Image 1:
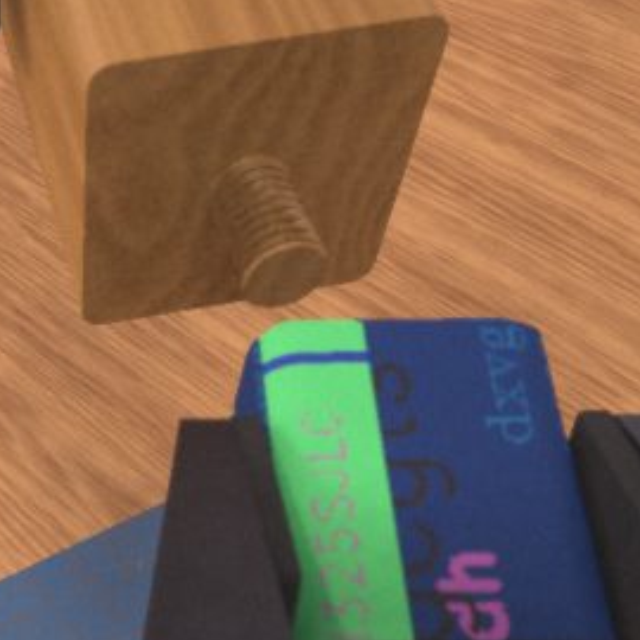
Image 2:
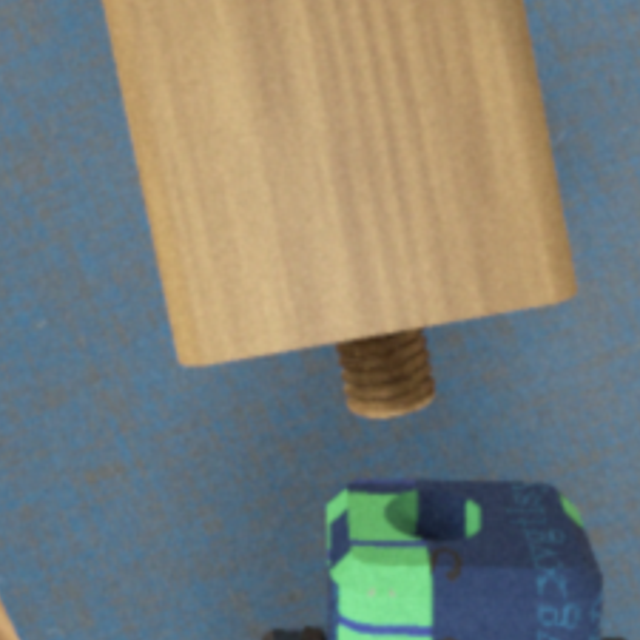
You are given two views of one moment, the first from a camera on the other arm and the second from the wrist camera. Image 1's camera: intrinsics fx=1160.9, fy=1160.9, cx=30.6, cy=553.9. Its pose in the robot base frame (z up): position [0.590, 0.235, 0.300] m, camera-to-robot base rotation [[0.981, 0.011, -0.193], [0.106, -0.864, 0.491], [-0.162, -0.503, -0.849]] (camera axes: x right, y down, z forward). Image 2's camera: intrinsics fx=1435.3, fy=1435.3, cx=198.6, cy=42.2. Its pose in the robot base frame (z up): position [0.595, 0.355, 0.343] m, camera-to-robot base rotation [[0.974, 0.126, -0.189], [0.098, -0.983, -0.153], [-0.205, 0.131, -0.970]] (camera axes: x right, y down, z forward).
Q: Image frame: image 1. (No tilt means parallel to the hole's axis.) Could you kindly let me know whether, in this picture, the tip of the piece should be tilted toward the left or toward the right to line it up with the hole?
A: The tip should be tilted toward the left.
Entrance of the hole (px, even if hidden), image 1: (344, 380)
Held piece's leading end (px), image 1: (285, 278)
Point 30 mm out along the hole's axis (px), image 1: (304, 116)
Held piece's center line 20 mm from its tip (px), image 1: (221, 126)
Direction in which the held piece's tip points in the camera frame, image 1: [0.20, 0.84, -0.50]
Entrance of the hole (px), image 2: (433, 515)
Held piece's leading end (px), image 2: (392, 399)
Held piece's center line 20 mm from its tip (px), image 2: (347, 177)
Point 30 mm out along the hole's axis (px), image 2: (439, 186)
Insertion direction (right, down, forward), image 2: [0.01, 0.98, 0.20]
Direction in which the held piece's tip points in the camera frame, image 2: [0.20, 0.97, 0.12]
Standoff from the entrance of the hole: 11 mm
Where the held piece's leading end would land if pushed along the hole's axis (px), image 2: (390, 514)
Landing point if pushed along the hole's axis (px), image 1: (299, 381)
